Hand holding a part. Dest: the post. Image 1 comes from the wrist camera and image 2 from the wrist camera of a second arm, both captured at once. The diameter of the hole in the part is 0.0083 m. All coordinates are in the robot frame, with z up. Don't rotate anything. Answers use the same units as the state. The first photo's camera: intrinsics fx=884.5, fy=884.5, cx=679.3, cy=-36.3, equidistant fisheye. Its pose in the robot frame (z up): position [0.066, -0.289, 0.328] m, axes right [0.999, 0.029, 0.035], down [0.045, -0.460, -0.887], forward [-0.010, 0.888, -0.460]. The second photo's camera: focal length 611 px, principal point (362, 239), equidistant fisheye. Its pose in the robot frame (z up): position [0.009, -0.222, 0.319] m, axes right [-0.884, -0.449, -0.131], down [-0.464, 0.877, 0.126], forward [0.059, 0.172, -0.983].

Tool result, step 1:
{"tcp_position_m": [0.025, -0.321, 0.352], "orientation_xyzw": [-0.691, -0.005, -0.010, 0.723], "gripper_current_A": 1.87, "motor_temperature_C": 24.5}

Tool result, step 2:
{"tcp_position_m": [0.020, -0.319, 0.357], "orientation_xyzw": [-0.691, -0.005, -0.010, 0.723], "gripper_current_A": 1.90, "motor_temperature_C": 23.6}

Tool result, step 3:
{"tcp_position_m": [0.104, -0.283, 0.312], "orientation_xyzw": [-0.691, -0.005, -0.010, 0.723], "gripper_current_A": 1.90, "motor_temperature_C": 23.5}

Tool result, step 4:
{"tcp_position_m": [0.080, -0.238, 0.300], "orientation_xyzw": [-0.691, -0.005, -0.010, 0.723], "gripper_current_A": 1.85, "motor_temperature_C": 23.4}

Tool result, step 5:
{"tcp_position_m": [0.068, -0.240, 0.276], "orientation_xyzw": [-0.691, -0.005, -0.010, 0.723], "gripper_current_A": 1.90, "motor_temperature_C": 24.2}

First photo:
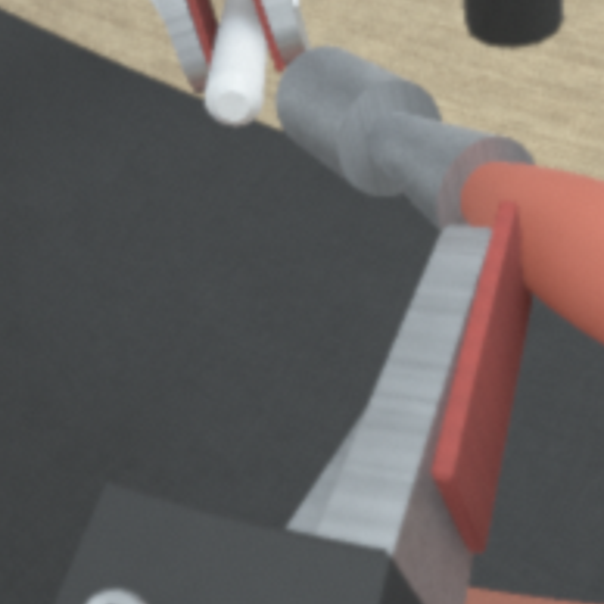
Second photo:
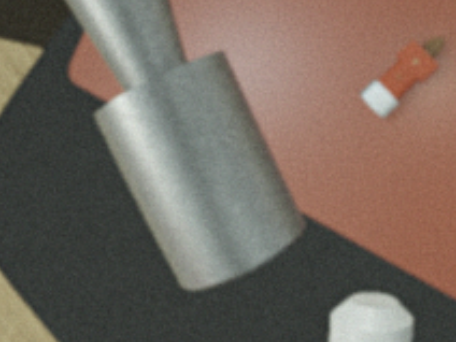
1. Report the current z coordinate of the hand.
0.276 m

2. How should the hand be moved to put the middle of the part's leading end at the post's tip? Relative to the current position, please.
[-0.013, -0.002, -0.002]

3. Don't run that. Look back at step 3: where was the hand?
[0.104, -0.283, 0.312]

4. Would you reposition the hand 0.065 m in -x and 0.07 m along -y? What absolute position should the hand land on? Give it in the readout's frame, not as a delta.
[0.003, -0.310, 0.276]
